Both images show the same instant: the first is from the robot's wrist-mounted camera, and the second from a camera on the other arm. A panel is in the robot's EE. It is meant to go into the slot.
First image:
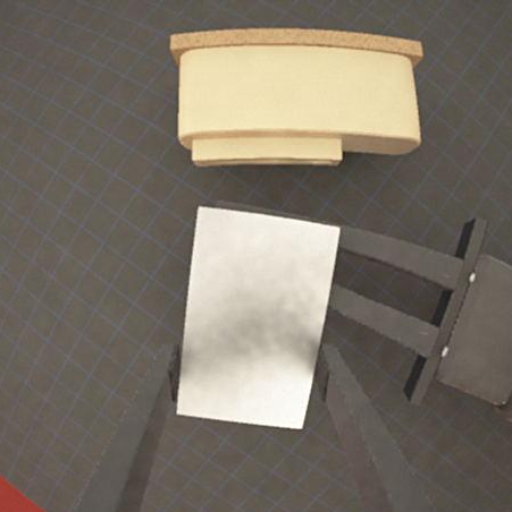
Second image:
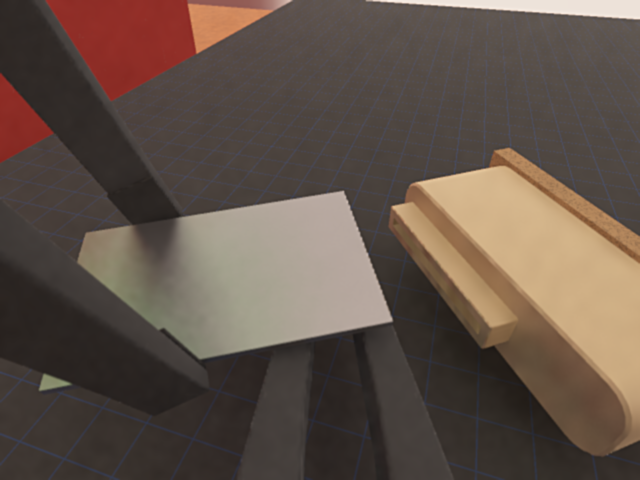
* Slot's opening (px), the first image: (267,161)
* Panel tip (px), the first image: (270,215)
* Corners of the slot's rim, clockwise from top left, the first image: (201,162), (332,161), (331,163), (202,164)
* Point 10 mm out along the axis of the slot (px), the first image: (267,181)
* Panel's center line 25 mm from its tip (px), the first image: (261,275)
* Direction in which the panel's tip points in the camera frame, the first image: [0.13, -0.95, -0.27]
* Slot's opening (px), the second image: (430,268)
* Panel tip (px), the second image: (364,248)
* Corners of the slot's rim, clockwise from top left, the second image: (393,217), (481,326), (477,334), (392,225)
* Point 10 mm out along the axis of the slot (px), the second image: (406,274)
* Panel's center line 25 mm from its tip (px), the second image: (288,262)
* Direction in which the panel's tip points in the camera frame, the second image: [0.98, -0.17, 0.10]
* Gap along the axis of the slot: 28.3 mm
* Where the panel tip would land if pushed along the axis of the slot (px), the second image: (440,230)
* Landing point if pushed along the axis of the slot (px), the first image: (269,149)

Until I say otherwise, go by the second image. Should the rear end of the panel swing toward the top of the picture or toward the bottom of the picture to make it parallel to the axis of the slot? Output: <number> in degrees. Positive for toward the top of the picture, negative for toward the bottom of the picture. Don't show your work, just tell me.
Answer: -3.6

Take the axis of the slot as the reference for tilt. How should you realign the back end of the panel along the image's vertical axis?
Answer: Tilt it down

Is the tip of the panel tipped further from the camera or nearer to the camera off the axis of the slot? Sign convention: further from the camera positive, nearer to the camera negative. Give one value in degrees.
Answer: -8.8

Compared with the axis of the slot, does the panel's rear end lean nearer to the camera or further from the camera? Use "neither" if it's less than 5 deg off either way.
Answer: Further

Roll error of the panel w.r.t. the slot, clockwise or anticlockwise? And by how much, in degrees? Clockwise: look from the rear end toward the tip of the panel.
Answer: Clockwise, 4.1 deg

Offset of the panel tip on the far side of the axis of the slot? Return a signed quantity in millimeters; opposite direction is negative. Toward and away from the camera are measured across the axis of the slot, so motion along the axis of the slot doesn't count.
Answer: -13.9
